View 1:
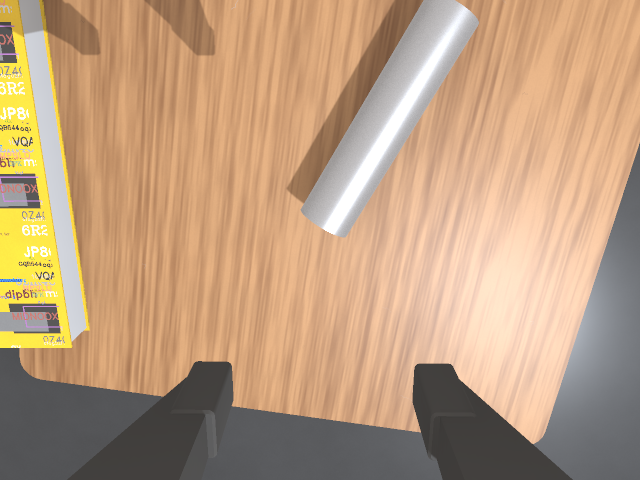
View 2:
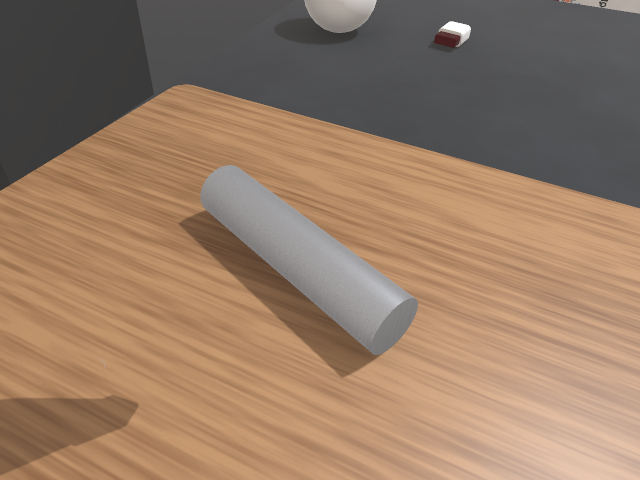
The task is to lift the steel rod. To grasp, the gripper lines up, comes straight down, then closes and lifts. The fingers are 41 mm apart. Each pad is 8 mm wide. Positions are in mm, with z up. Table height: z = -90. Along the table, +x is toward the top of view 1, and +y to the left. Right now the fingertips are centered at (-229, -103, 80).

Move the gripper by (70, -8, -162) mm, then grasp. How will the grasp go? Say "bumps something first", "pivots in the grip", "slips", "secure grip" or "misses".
bumps something first

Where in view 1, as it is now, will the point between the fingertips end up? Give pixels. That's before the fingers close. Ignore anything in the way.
(341, 83)

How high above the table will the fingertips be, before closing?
8 mm
